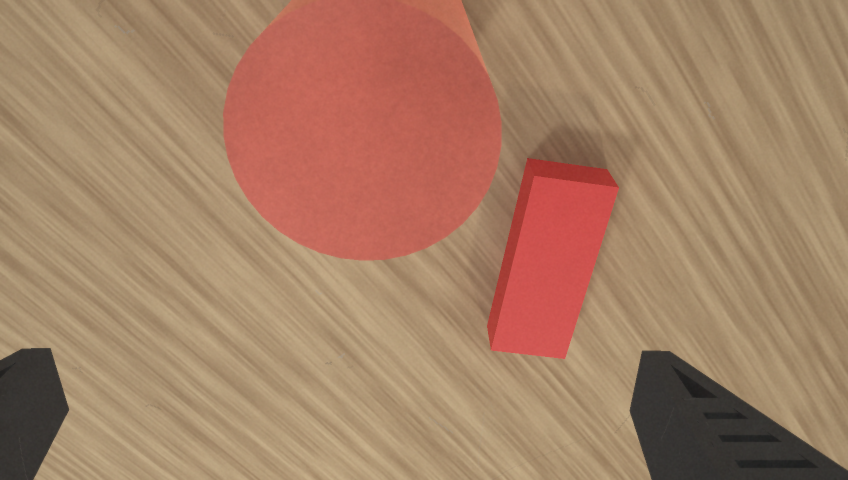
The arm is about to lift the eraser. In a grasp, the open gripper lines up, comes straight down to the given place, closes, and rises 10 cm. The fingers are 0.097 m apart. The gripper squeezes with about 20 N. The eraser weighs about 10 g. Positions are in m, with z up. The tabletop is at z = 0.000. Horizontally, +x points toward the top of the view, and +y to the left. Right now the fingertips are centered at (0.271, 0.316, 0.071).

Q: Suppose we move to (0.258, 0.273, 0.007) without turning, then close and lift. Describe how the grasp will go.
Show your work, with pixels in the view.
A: Open fingertips: (352, 252) and (722, 254)
Their height above the table: 0.007 m
Way in: clear.
The fingers overlap it by 0.005 m from their tips.
Width at the pads: 0.021 m
Once gripped, the pads press on it head-on.
Weight: about 10 g
Center of mass: (547, 263), 0.004 m horizontally from the middle of where it's gripped
The pads can hold that.
Answer: It's held firmly, and lifts cleanly.

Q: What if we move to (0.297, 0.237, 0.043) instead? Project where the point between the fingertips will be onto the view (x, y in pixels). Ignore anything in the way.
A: (774, 170)

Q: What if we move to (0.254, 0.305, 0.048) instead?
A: (416, 369)

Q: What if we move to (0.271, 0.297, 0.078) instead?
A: (468, 402)

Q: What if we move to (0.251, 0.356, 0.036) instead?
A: (194, 347)

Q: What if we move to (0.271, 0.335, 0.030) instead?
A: (279, 258)

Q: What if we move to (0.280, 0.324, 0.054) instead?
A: (314, 279)
